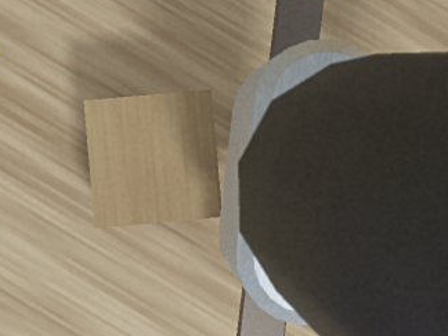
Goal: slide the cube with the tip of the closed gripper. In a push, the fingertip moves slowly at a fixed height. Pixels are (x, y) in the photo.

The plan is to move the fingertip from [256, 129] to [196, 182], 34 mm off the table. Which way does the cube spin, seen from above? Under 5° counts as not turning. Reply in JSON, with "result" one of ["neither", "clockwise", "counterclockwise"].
{"result": "clockwise"}
